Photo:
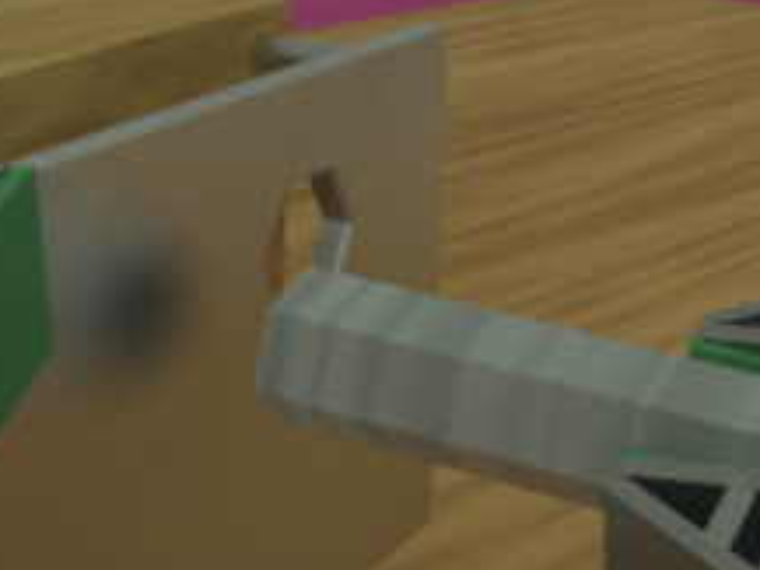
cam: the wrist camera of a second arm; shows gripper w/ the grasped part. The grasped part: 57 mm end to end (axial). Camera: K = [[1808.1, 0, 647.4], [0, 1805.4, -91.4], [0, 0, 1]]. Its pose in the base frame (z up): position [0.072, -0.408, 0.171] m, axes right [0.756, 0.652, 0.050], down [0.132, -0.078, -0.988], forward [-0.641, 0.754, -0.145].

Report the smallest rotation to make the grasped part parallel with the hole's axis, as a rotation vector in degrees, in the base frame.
[1, -2, -2]
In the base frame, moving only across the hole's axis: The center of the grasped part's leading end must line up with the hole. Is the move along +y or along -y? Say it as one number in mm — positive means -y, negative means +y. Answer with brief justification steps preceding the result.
Move down in the image ≈ -10.1 mm, along [0.12, -0.39, -0.91]
Move farther from the camera ≈ 13.4 mm, along [-0.28, 0.87, -0.41]
y: -10.1 × -0.39 + 13.4 × 0.87 = 15.6 mm
=> -15.6
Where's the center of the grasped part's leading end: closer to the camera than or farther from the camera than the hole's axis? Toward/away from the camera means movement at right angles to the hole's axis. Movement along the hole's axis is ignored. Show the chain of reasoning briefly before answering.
Tip at [296, 343], hole at [309, 244]
Gap along the axis ≈ 9.3 mm
Pushed straight in, it lands at [219, 325]
Its miss has a component of 67.2 px closer to the camera
Scale that way ≈ 5.02 px/mm
Offset = 67.2 / 5.02 = 13.4 mm
=> Closer
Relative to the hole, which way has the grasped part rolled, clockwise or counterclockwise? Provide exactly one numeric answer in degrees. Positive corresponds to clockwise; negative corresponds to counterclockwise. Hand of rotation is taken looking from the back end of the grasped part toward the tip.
-15
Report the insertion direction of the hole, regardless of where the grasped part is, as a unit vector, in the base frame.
[-0.95, -0.31, 0.00]
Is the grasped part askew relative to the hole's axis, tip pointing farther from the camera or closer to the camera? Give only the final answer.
Closer
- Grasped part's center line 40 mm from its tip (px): [665, 440]
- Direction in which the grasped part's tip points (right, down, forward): [-0.93, -0.14, 0.35]
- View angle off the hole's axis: 59°
